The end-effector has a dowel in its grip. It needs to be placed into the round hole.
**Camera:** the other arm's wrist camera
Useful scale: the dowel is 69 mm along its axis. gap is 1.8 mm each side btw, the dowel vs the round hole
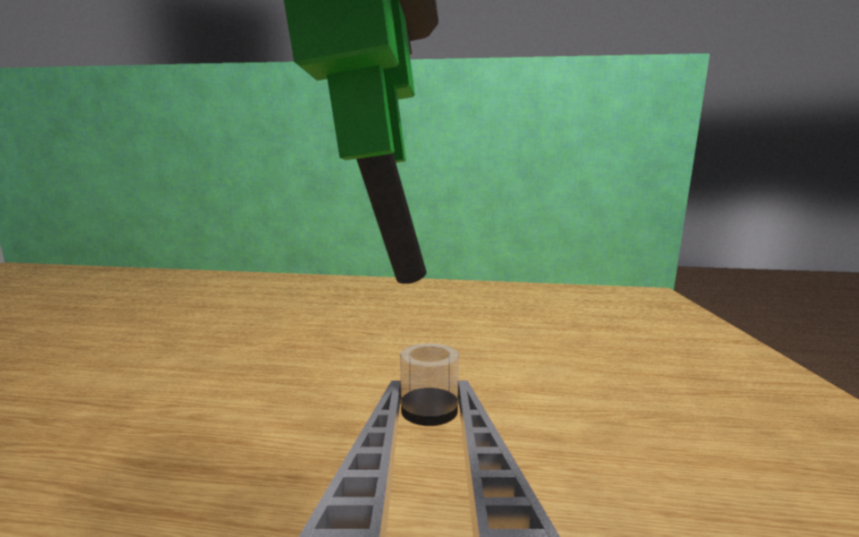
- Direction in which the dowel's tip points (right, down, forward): [0.23, 0.84, 0.49]
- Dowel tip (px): (411, 275)
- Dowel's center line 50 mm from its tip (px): (376, 161)
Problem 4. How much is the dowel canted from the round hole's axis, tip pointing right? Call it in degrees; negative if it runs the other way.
13.9
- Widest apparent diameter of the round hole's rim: 40 px
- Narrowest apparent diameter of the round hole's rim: 16 px
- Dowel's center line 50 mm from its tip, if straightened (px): (410, 153)
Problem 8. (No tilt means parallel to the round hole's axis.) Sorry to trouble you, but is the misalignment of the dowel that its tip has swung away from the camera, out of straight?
Yes
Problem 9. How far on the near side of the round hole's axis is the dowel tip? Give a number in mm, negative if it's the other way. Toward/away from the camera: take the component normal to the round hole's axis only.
-6.7
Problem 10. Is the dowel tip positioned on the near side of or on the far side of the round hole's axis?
Far side
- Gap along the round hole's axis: 32.7 mm
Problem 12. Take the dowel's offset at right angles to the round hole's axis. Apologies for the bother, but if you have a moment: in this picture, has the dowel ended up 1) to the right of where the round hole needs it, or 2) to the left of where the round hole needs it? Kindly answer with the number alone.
2
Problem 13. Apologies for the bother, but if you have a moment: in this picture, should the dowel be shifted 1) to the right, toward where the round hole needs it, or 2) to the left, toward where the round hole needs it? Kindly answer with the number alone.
1
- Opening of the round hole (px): (429, 353)
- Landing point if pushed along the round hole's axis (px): (411, 348)
